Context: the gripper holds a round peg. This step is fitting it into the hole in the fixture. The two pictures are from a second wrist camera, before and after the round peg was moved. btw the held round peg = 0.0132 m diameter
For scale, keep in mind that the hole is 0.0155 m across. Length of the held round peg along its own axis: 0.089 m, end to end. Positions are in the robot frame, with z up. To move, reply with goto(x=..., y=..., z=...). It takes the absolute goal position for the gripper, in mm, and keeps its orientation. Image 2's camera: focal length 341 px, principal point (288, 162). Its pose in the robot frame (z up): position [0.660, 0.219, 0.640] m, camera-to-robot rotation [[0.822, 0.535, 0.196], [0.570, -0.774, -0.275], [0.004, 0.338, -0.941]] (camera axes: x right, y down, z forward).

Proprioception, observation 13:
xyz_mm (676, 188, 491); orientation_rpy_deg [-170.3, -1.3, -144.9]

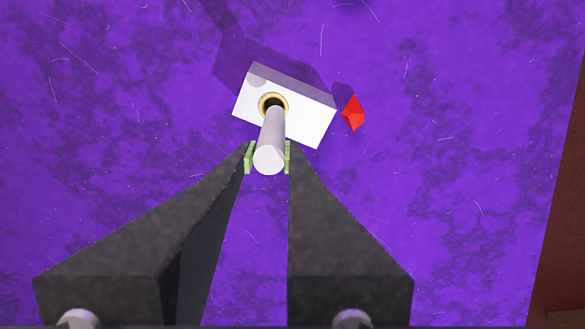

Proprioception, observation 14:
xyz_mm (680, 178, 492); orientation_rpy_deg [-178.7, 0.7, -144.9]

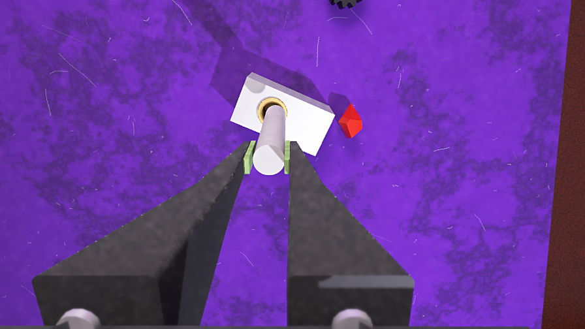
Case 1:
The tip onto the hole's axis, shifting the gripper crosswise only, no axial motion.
goto(x=679, y=173, z=492)
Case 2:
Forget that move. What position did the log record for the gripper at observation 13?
(676, 188, 491)
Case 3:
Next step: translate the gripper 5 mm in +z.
goto(x=680, y=178, z=497)
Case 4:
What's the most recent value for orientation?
[-178.7, 0.7, -144.9]
